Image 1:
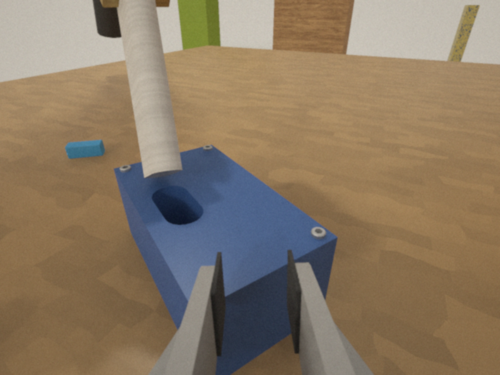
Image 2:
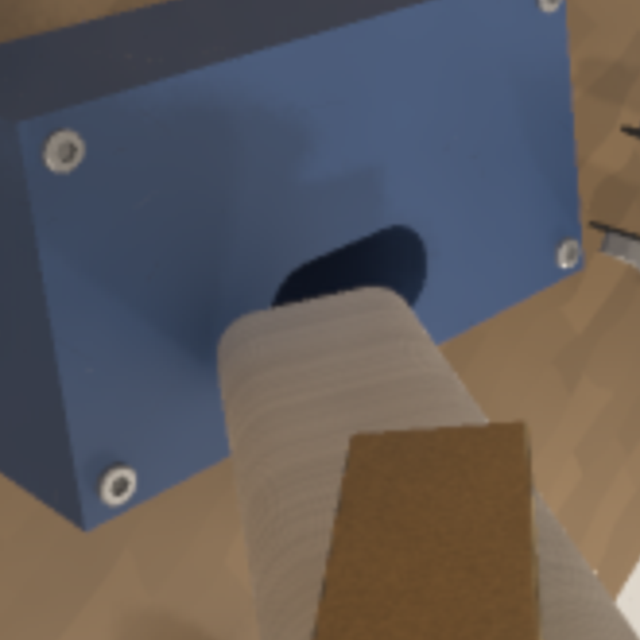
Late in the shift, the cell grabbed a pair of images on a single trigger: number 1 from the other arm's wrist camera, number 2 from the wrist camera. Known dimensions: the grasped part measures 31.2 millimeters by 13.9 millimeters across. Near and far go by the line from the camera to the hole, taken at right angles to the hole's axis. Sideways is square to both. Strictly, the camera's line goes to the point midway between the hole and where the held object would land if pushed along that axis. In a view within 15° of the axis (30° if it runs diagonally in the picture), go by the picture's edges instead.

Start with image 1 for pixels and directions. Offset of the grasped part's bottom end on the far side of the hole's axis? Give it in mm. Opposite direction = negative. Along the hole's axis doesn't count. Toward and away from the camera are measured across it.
+14.3

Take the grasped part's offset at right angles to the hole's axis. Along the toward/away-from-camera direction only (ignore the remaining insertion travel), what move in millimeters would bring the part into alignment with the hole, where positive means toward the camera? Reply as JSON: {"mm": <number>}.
{"mm": 14.3}

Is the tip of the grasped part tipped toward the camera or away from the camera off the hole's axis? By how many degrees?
Toward, 32°

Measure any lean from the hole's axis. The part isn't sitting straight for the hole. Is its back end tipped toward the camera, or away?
Away

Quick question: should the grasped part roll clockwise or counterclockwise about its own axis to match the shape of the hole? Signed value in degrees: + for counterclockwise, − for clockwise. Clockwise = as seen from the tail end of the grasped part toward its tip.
0
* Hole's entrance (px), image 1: (176, 203)
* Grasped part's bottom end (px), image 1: (162, 174)
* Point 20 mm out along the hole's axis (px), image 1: (170, 165)
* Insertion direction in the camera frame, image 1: [0.00, 0.86, 0.52]
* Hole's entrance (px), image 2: (352, 293)
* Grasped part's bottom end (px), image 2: (316, 342)
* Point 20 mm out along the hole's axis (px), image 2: (434, 323)
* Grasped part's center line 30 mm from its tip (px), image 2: (342, 405)
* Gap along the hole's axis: 8.9 mm
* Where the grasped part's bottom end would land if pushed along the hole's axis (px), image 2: (281, 327)
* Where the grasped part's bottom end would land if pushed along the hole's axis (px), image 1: (165, 189)

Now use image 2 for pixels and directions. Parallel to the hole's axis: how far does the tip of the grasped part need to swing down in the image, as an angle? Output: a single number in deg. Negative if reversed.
+11

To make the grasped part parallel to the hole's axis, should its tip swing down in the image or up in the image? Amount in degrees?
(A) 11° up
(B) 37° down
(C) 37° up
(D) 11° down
D
